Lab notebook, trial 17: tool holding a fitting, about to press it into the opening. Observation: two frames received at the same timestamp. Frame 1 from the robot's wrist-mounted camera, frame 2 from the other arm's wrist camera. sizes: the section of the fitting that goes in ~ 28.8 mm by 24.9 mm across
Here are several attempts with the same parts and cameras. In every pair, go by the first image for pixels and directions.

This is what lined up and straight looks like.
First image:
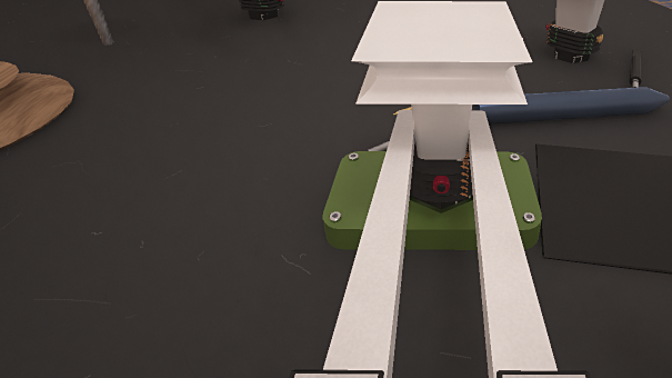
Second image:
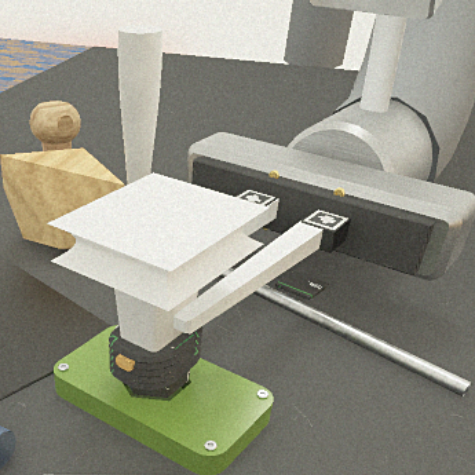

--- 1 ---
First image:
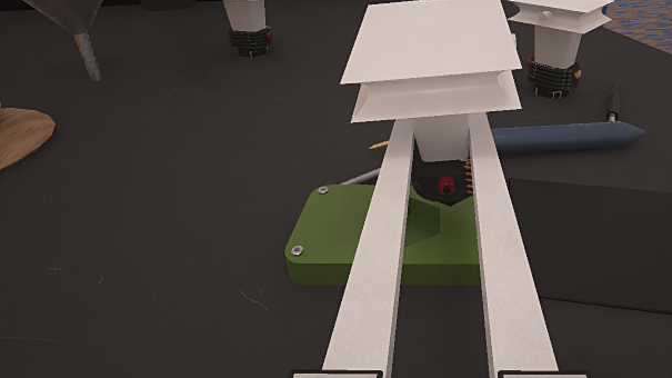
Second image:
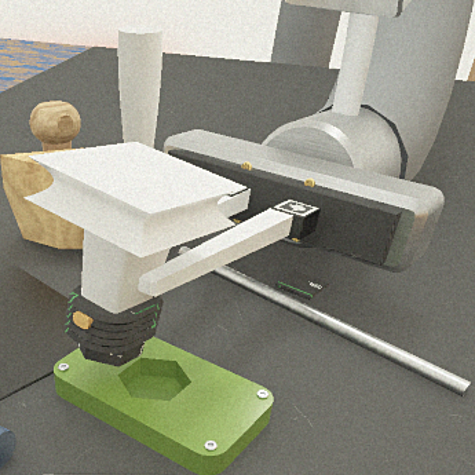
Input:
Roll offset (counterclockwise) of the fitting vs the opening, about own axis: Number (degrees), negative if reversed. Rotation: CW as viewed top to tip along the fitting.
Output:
0

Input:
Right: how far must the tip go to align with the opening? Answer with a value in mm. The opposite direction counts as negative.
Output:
-17.8

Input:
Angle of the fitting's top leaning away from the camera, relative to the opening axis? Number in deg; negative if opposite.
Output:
-10

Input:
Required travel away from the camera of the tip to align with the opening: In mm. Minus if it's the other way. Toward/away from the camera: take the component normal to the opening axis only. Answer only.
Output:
-8.8
